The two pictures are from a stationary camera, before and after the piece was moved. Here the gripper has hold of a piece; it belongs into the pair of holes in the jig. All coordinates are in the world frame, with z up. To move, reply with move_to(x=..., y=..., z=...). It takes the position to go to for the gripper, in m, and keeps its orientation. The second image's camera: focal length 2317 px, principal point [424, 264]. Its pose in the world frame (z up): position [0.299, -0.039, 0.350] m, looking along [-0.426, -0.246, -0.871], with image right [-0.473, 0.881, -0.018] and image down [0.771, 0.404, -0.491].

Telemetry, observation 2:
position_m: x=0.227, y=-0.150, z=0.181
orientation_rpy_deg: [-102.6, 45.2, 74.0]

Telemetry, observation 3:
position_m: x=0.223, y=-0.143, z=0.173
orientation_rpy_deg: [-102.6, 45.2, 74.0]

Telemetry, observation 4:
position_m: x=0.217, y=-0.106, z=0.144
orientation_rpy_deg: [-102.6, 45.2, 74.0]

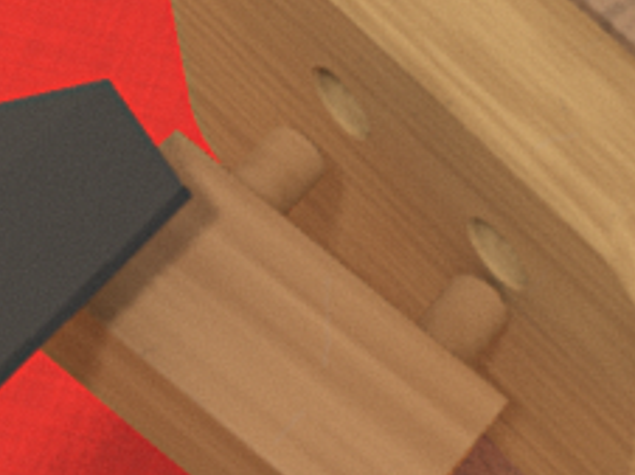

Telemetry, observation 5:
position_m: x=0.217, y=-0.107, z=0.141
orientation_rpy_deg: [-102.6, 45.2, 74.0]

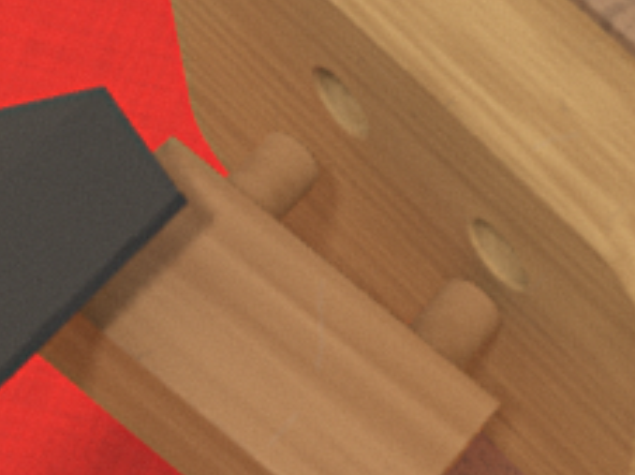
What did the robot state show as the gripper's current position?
x=0.217, y=-0.107, z=0.141
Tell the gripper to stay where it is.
move_to(x=0.217, y=-0.107, z=0.141)
